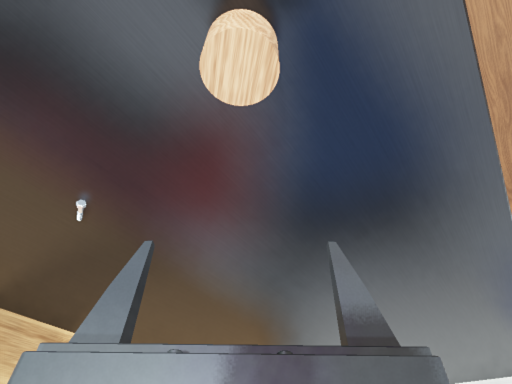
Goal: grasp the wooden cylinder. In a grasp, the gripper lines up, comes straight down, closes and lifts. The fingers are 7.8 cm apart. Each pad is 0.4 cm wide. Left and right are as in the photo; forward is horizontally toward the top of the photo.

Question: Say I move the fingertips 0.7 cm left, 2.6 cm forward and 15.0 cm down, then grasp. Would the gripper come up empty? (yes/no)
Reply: no
